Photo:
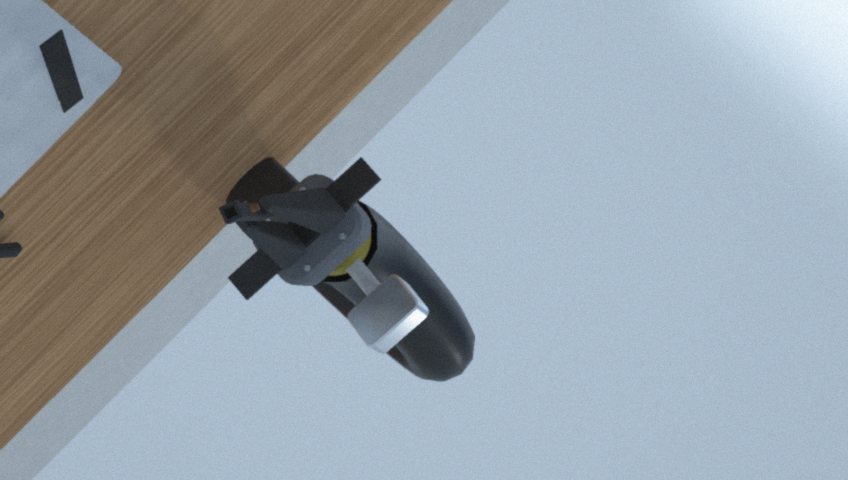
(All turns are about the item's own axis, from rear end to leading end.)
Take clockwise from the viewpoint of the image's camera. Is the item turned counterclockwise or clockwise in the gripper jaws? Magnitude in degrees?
Clockwise, 16.9°

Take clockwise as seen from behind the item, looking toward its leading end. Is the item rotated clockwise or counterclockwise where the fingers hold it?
Counterclockwise
